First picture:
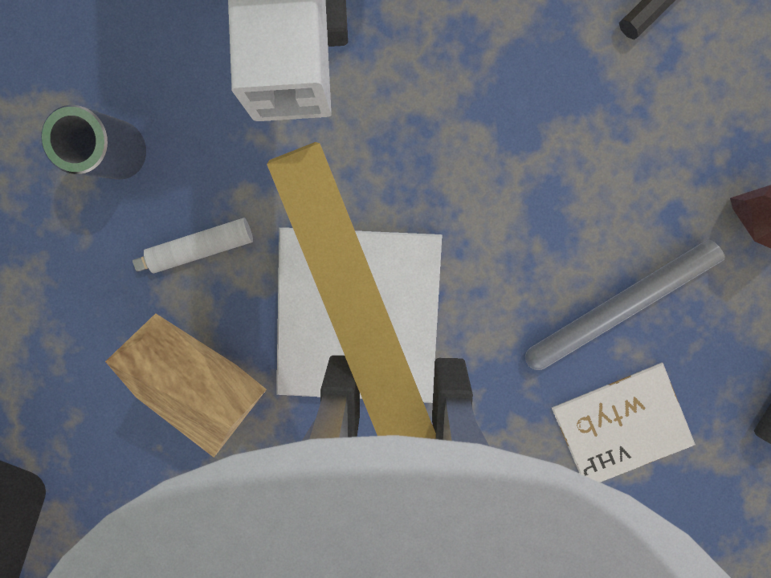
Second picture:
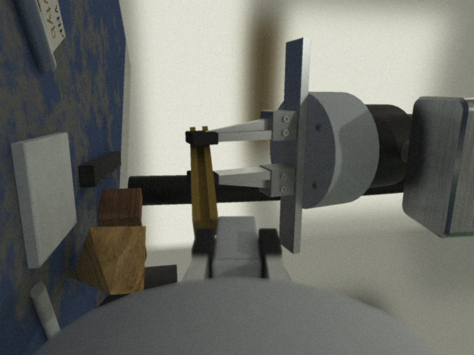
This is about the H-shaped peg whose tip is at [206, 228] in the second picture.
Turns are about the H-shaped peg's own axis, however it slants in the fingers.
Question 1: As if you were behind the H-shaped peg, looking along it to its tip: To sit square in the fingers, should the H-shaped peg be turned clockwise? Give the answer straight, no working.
No
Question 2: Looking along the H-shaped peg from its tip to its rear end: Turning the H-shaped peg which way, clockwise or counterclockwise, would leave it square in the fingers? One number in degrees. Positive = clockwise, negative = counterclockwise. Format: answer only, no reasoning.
4.0
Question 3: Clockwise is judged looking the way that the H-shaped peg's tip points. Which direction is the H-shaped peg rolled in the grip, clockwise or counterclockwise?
Clockwise
